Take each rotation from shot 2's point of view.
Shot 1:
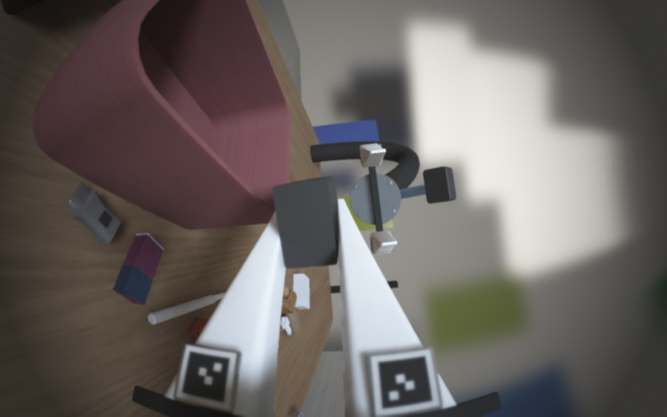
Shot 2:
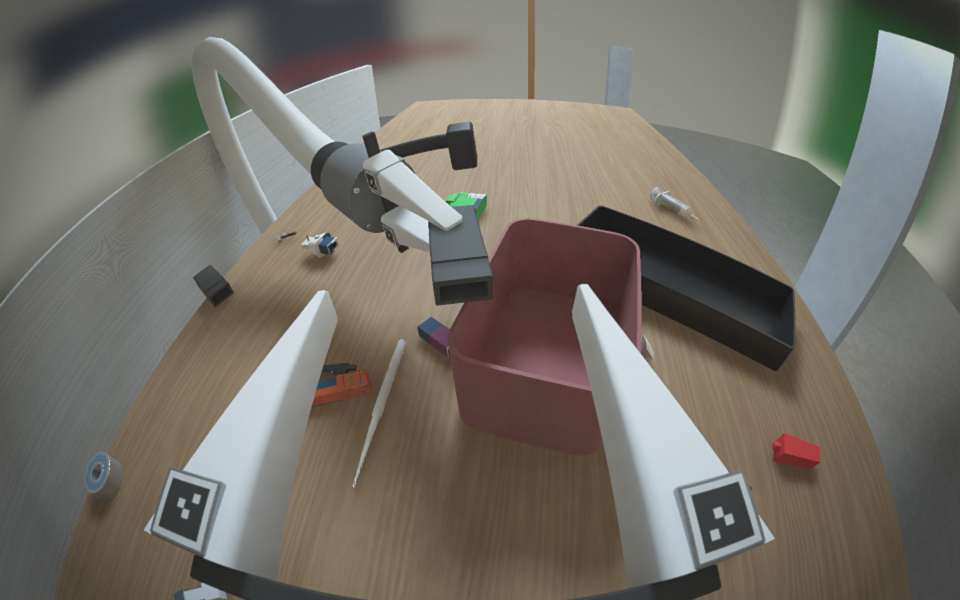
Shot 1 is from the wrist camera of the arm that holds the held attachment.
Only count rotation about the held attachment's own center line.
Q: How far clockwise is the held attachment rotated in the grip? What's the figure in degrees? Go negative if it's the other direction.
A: 6
